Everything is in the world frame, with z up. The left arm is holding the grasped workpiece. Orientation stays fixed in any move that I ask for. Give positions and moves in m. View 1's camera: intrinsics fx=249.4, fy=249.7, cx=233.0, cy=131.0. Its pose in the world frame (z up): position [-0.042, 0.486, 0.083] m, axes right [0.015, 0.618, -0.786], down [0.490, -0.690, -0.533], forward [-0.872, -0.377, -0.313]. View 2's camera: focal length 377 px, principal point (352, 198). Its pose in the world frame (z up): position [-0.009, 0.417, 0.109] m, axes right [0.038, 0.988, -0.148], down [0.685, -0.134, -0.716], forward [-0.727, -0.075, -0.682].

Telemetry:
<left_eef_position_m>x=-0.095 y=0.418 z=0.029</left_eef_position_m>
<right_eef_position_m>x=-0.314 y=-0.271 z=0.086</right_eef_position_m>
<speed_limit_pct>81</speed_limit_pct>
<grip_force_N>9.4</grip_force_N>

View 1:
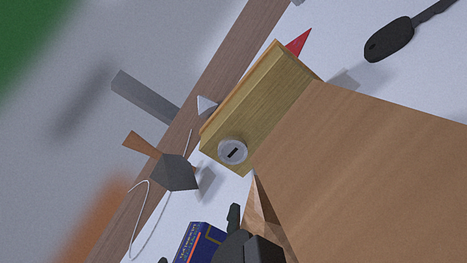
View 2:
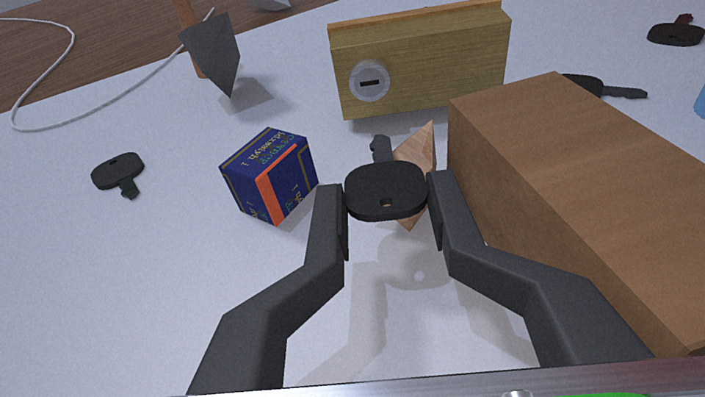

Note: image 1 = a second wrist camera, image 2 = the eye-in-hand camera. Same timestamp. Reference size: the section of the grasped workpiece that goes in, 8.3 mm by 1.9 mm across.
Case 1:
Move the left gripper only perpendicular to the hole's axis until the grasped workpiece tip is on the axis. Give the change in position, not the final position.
x=0.000 y=-0.001 z=0.000
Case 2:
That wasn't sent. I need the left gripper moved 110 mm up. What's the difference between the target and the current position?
x=0.000 y=0.000 z=0.110
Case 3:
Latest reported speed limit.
81%
